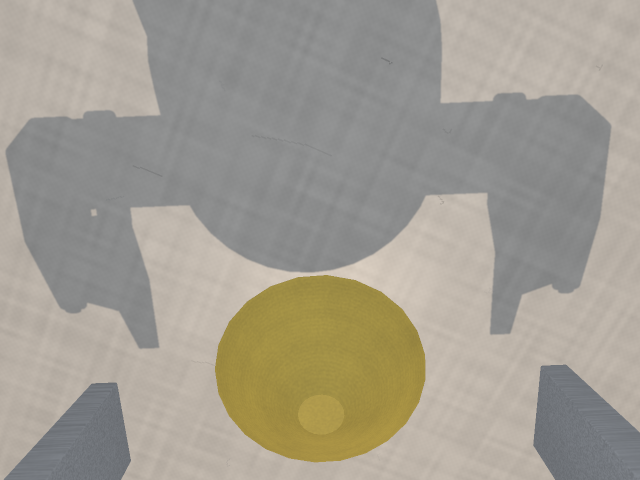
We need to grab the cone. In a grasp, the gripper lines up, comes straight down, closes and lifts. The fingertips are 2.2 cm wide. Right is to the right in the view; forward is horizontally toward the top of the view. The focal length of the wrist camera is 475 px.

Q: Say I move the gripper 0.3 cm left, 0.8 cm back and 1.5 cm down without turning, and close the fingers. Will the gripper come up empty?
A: Yes.
